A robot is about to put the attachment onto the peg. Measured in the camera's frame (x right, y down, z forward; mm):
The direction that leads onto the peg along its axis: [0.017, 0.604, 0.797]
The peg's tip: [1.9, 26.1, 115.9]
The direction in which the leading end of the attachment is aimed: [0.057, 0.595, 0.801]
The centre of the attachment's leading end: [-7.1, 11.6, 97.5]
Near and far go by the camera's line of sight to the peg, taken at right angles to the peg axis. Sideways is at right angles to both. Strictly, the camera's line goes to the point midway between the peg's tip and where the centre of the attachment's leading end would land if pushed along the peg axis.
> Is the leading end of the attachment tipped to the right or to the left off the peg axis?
right
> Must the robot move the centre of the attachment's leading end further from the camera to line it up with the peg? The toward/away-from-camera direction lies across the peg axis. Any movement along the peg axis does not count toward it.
no
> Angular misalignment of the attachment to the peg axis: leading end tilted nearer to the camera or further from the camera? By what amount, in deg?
0°
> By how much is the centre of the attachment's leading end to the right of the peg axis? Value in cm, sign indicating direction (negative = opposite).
-0.85
